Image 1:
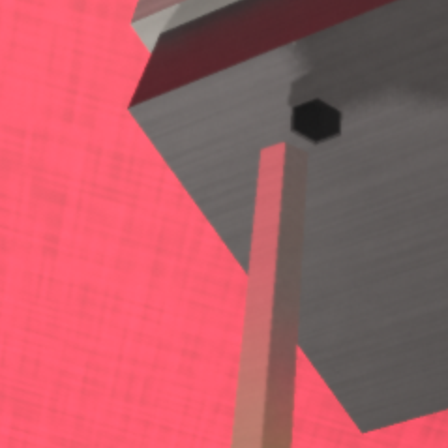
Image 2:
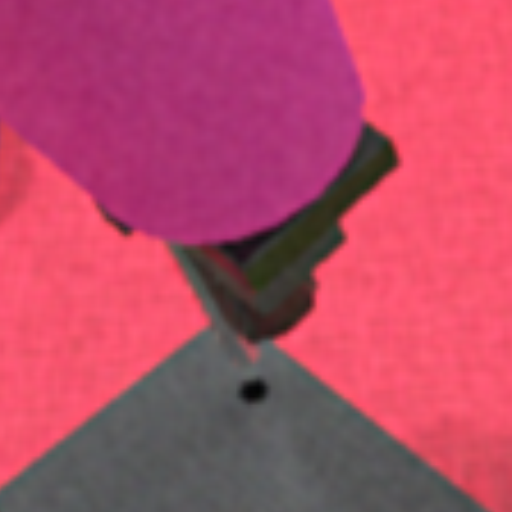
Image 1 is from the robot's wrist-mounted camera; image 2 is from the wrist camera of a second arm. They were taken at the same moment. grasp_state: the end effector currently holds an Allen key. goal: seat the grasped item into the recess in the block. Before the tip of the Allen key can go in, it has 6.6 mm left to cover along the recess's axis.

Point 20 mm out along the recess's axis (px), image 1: [292, 253]
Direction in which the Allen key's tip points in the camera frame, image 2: [0.22, 0.56, 0.80]
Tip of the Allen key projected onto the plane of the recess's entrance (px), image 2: [251, 379]
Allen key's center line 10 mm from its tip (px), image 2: [227, 327]
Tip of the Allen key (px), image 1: [284, 158]
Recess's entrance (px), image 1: [316, 121]
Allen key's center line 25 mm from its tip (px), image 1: [266, 380]
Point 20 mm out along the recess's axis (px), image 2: [234, 320]
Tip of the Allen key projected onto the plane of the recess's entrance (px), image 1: [292, 119]
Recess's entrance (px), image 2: [253, 390]
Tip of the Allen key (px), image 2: [245, 357]
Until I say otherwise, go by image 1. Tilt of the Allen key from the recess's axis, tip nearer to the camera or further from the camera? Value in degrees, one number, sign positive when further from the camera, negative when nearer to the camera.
-8
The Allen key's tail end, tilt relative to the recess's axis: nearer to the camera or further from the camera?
Further
